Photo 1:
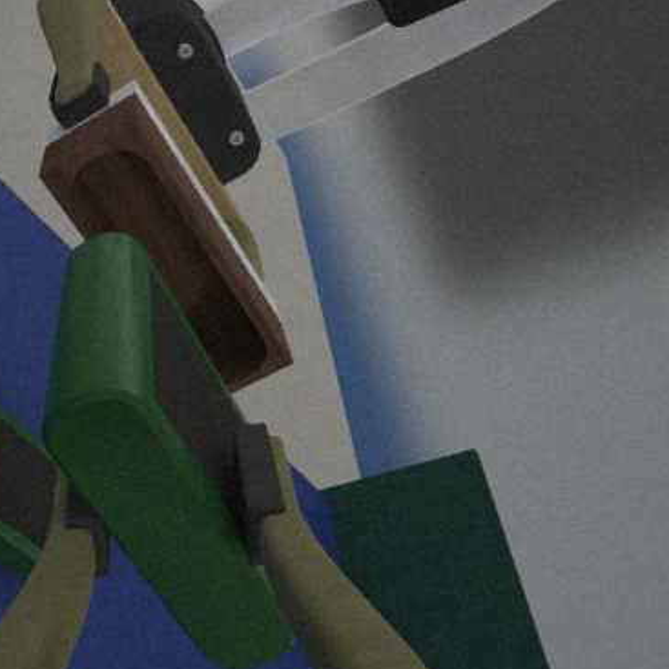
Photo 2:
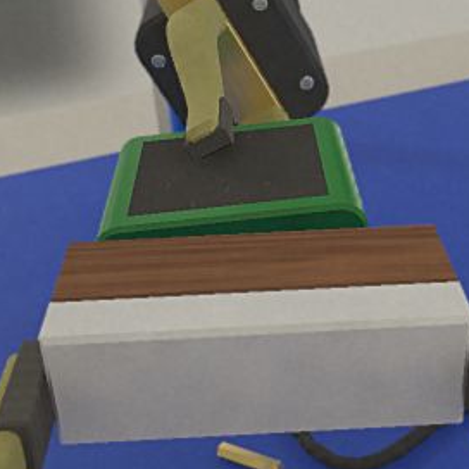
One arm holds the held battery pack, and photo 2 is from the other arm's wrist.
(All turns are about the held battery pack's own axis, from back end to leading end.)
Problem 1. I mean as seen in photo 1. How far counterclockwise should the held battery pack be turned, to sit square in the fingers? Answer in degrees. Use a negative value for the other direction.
-24
